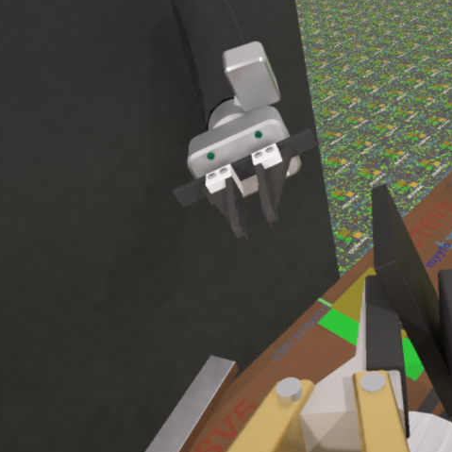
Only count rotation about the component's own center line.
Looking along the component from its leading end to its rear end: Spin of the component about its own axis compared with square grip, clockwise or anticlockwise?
Clockwise
